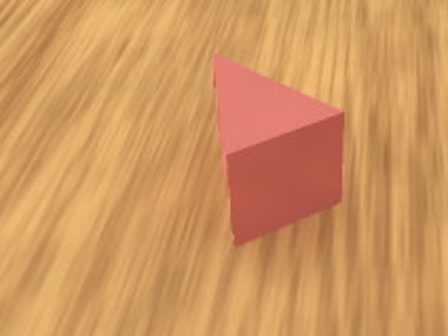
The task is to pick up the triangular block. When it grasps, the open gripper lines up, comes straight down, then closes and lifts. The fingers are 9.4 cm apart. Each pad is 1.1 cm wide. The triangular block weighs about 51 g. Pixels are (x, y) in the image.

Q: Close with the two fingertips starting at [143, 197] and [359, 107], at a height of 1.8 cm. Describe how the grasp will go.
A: It's held firmly, and lifts cleanly.
